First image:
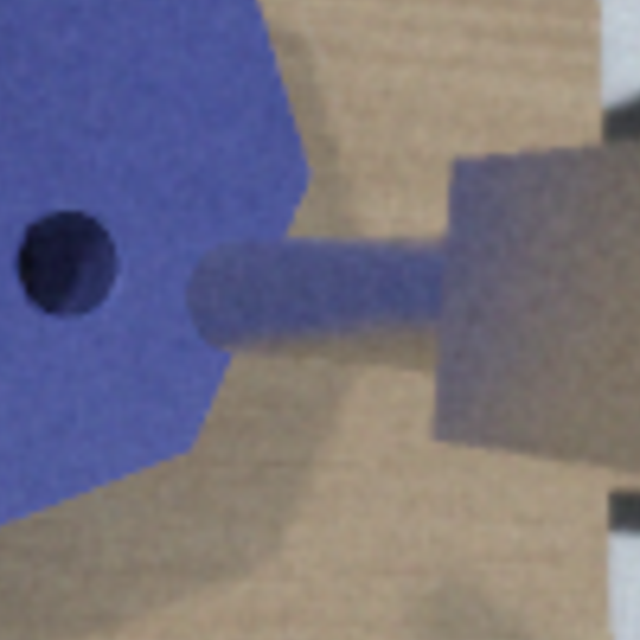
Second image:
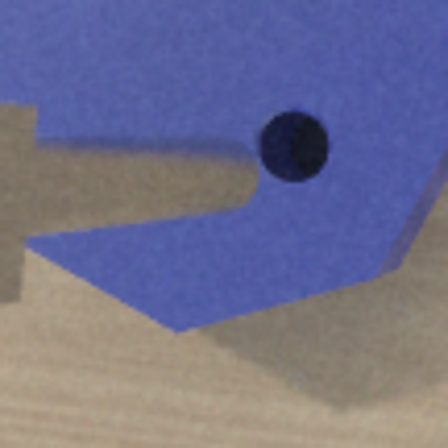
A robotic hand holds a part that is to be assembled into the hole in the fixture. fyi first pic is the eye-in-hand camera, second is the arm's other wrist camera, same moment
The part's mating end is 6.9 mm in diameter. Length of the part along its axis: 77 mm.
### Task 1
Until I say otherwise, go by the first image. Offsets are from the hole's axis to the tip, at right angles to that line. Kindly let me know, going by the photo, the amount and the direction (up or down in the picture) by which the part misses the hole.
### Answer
Down, 2.5 mm
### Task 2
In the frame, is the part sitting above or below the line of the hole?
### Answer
Below
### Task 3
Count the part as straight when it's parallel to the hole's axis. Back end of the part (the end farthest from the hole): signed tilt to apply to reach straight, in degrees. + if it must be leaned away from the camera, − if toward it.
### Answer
7.4°
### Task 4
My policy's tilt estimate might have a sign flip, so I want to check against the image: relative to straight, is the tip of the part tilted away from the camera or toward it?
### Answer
The tip is tilted away from the camera.
